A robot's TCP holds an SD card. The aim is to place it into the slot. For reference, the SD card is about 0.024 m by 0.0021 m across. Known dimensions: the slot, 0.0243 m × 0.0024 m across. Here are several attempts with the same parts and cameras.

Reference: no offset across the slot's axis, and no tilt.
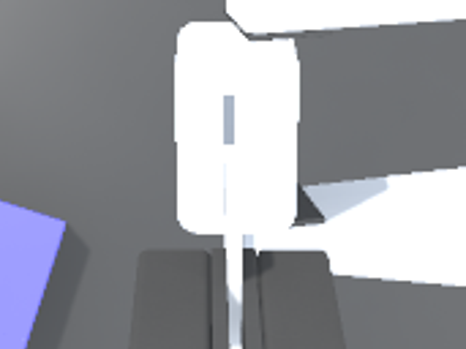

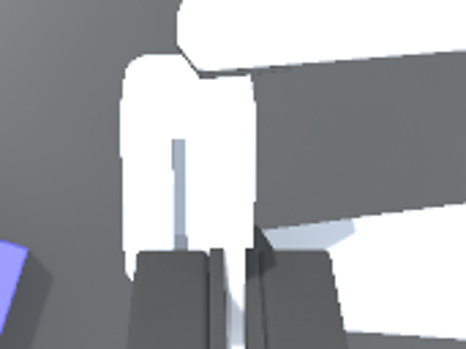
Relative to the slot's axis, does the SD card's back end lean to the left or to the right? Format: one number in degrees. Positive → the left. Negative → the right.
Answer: -3

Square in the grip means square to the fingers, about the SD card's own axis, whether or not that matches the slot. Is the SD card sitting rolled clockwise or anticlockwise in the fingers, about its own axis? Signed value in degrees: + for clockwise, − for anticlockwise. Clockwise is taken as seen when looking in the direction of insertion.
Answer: 0

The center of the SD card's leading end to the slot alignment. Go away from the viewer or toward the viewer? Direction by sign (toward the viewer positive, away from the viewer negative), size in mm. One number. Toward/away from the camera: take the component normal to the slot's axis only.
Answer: 0.4

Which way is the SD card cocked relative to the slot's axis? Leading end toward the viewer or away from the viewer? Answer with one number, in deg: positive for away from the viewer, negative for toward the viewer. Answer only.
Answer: 0

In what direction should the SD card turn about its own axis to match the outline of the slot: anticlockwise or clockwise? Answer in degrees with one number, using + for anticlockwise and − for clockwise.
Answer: 0
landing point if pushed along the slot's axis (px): [220, 205]

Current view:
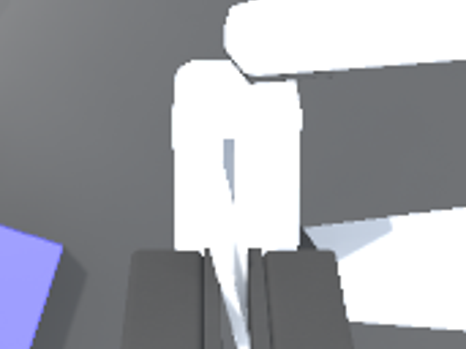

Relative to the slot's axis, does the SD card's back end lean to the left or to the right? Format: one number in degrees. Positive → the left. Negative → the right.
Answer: 0

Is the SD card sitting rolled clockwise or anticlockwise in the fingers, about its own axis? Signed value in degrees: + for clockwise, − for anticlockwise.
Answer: -14

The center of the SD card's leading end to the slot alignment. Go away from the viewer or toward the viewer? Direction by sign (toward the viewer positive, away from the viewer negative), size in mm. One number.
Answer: -4.5

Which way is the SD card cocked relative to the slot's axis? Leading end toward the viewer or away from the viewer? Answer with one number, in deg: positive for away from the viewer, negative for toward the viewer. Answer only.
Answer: 0

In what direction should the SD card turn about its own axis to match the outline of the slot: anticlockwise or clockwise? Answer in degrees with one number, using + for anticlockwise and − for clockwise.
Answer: -14
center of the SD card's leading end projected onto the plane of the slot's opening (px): [227, 179]

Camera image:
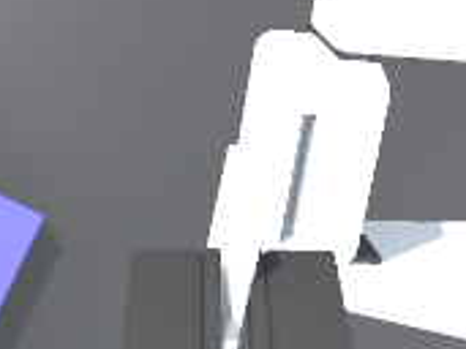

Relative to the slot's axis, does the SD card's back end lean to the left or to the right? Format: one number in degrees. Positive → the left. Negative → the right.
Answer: -4

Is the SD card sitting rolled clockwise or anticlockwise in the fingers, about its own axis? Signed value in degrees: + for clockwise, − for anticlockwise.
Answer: 11

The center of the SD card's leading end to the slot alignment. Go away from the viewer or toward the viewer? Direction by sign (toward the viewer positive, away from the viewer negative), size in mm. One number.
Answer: 2.2

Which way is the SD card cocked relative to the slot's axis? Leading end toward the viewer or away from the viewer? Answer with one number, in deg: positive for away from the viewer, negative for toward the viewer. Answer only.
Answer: -1

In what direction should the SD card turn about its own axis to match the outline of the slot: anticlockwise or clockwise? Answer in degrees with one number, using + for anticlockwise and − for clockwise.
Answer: 2
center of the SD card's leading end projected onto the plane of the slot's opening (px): [220, 198]

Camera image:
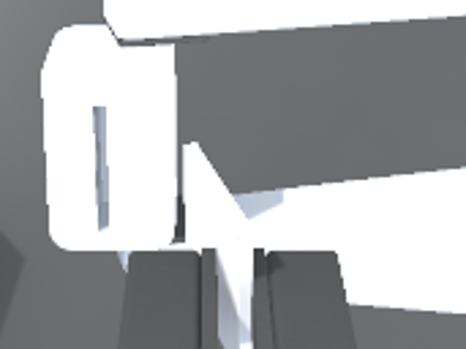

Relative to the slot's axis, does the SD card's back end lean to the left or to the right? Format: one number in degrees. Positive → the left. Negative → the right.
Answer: -15

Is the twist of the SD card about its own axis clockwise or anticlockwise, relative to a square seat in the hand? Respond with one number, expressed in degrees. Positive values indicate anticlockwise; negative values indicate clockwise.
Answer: 0

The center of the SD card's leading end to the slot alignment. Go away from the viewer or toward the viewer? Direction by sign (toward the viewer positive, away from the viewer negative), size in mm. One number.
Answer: 1.0

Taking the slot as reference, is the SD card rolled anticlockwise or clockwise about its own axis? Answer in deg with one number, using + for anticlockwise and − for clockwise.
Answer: 0
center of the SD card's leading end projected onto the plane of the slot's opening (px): [191, 184]

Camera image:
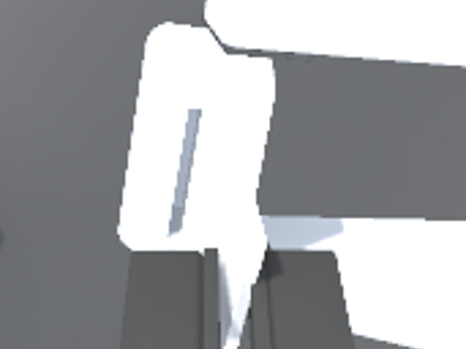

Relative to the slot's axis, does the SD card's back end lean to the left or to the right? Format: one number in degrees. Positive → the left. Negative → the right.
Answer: -6

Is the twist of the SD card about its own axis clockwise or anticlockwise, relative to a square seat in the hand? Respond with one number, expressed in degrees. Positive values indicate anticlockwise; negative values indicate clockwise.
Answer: -13

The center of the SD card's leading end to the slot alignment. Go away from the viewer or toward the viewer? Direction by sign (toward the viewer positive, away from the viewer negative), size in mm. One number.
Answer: 2.6

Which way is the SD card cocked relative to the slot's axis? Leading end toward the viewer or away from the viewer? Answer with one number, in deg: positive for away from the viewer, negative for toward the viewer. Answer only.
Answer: -6

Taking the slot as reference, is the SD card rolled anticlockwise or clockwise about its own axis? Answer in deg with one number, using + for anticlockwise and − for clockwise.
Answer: -3
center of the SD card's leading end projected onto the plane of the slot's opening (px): [215, 188]

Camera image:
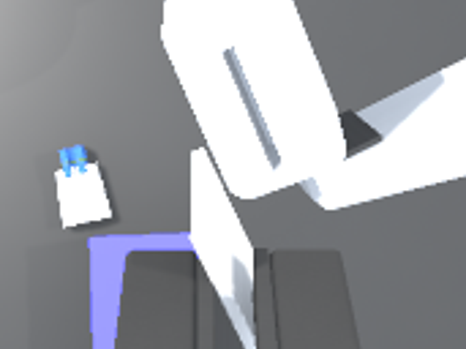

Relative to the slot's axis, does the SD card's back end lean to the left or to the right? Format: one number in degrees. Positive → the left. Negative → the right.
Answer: 0

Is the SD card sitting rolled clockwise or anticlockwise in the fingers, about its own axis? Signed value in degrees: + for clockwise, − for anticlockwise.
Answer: -24

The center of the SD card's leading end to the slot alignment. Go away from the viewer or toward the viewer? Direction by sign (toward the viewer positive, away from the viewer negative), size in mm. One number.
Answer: 13.0

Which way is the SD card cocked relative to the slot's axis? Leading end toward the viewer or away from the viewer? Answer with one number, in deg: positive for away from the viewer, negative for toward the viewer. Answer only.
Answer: 0

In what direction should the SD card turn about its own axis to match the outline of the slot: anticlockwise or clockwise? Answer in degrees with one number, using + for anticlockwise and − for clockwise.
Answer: -1
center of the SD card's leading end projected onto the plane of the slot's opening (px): [225, 180]

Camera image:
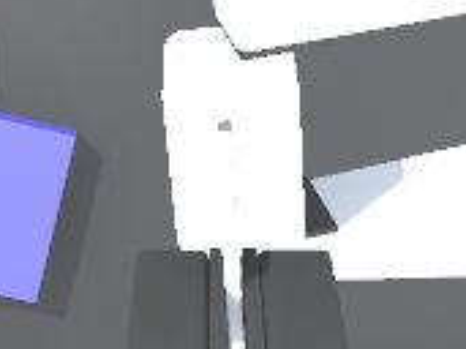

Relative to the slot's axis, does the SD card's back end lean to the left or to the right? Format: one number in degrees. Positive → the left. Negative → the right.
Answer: 0

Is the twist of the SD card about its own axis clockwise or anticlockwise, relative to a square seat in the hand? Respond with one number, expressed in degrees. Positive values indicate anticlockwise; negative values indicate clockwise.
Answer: 4

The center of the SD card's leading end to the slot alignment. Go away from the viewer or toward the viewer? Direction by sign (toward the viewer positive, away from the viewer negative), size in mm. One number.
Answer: 0.0

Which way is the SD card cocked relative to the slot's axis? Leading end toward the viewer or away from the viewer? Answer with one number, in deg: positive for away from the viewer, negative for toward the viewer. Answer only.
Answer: 0

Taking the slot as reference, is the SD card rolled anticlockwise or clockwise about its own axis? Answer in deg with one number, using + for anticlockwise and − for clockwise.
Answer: 0
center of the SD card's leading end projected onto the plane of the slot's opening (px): [228, 181]
